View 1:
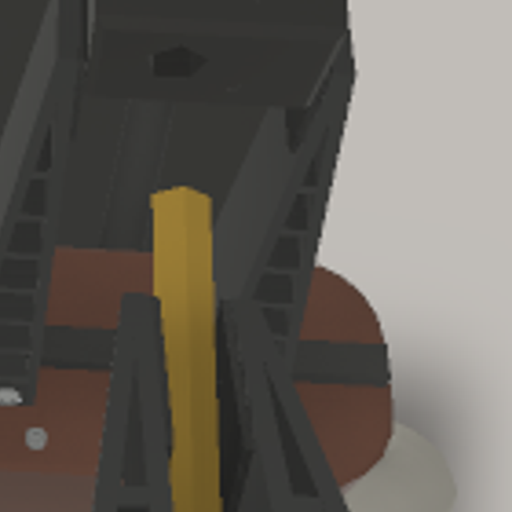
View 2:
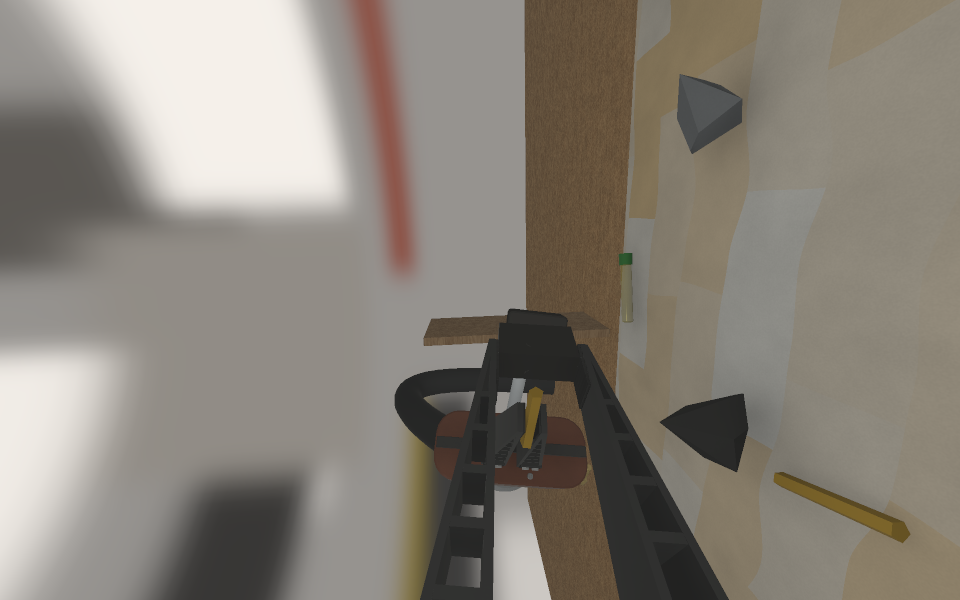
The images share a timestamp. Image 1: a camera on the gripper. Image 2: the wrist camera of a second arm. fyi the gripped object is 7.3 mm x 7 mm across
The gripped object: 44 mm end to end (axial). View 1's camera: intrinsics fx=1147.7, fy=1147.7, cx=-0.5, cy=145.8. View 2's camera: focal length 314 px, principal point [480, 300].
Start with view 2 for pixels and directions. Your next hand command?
It's lined up and straight, so push it straight in.
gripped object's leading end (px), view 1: [179, 199]
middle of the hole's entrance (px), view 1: [176, 63]
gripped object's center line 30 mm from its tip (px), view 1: [185, 432]
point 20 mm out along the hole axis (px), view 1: [179, 194]
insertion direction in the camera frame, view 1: [0.05, -0.88, 0.47]
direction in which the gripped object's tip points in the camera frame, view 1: [0.05, -0.88, 0.47]
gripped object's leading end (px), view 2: [536, 392]
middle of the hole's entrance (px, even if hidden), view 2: [542, 363]
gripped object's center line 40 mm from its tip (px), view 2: [527, 438]
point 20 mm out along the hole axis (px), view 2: [536, 391]
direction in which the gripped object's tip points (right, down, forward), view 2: [0.03, -0.83, -0.56]
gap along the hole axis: 20.6 mm
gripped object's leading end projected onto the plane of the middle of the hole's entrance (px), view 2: [542, 363]
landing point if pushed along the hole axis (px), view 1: [176, 63]
